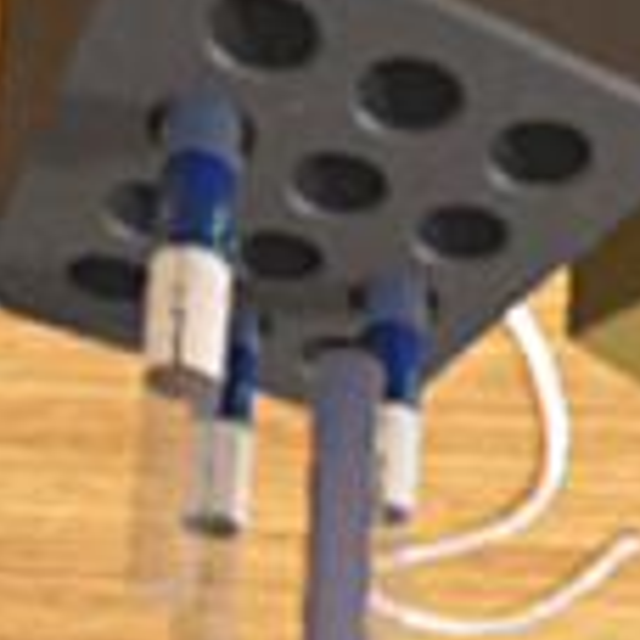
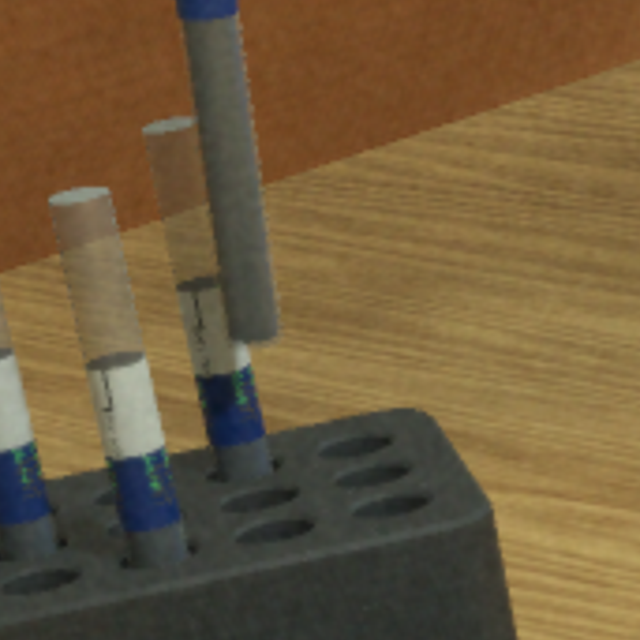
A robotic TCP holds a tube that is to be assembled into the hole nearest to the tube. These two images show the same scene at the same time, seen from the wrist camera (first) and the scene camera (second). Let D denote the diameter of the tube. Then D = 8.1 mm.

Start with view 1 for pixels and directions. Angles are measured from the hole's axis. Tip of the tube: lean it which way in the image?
Right
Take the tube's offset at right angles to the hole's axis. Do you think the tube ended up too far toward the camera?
Yes
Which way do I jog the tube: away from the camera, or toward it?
away
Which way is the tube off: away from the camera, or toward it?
toward
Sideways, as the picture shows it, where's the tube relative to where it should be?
Too far right
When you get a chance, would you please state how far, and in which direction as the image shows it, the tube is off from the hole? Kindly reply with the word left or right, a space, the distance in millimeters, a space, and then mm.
right 2.5 mm
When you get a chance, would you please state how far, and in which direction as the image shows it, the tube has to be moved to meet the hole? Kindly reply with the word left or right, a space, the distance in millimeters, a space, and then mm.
left 2.5 mm
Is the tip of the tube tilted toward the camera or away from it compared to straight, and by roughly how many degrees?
Away from the camera, 3°
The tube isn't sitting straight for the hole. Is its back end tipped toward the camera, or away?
Toward
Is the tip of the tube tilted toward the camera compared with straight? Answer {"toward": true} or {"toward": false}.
{"toward": false}
